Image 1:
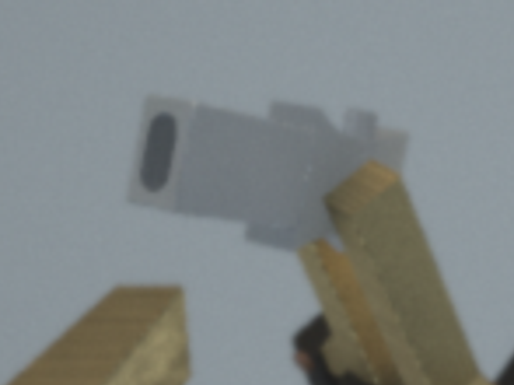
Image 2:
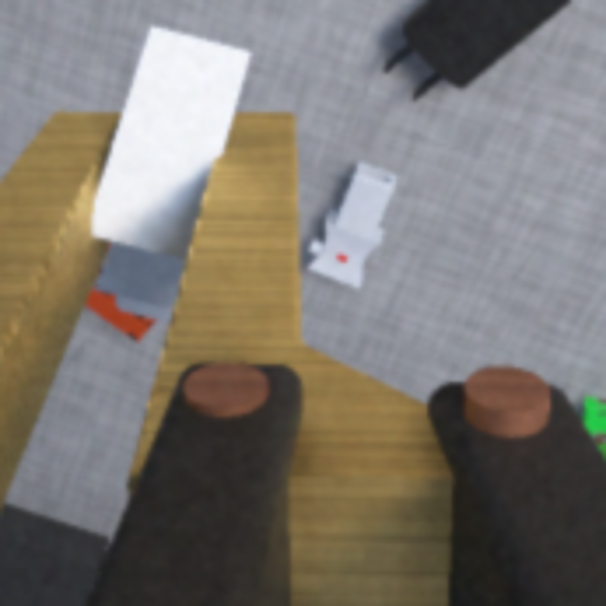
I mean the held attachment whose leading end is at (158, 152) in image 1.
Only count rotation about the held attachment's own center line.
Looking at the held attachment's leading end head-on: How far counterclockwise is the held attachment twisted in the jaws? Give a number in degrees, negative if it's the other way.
13
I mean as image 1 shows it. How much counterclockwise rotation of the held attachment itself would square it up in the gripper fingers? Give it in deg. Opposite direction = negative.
-13
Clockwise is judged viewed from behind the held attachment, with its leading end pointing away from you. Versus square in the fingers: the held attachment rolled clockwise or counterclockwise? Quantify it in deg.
Clockwise, 13°
